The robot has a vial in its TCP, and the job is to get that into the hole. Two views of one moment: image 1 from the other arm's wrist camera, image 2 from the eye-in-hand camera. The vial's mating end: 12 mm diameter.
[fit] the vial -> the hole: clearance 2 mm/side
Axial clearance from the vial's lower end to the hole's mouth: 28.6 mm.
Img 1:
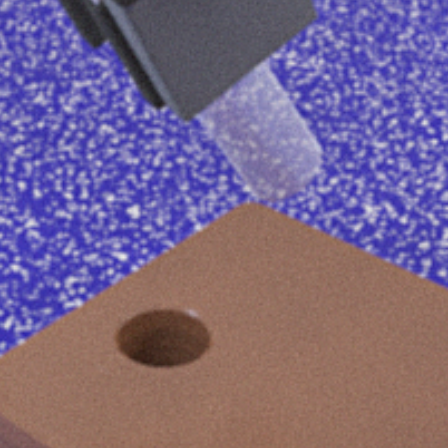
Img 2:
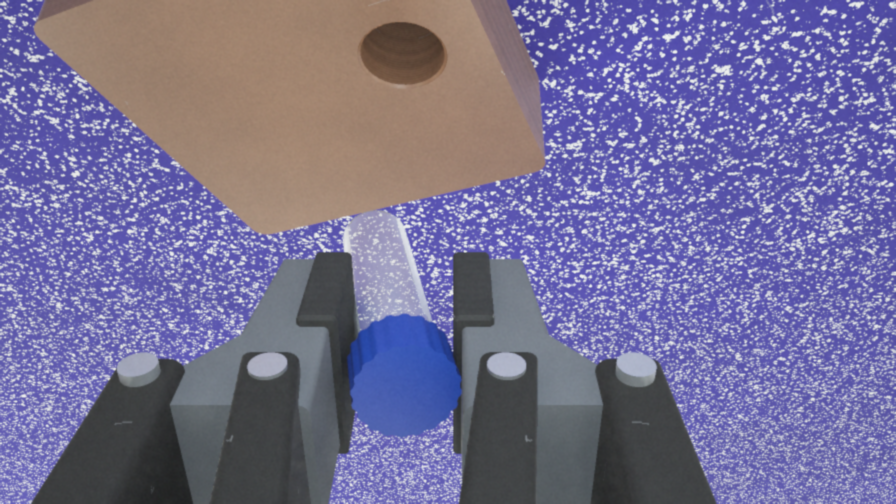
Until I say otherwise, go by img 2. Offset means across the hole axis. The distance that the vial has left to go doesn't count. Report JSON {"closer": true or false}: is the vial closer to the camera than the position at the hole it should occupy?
{"closer": false}
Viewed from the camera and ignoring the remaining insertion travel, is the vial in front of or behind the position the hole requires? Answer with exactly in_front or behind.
behind
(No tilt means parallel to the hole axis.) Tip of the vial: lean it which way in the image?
Right
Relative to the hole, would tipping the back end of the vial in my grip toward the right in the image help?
No
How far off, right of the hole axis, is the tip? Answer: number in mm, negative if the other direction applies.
-3.4
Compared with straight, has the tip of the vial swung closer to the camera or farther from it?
farther
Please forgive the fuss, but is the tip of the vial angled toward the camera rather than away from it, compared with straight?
No
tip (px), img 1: (289, 174)
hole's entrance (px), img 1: (163, 335)
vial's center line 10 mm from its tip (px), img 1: (256, 127)
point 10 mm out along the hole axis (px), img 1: (163, 287)
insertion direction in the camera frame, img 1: [0.01, 0.71, 0.70]
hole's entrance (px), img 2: (402, 56)
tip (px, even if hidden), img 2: (374, 237)
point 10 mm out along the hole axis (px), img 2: (400, 96)
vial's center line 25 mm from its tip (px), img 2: (387, 300)
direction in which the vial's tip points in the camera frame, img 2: [-0.18, -0.44, 0.88]
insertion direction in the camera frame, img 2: [0.00, -0.85, 0.52]
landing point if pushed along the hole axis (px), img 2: (381, 123)
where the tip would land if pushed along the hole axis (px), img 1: (276, 322)
